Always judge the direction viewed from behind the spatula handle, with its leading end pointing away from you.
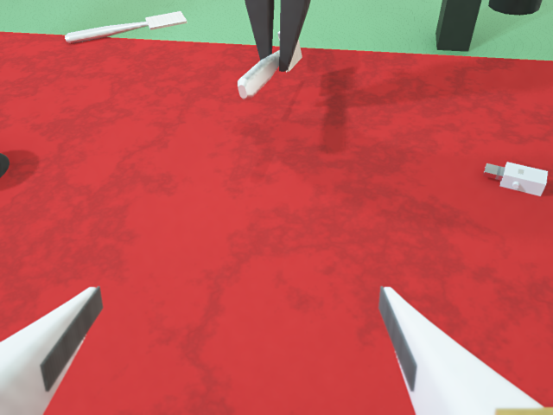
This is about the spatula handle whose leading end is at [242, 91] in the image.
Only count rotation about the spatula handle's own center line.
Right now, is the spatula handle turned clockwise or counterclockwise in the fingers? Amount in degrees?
Clockwise, 14.7 degrees
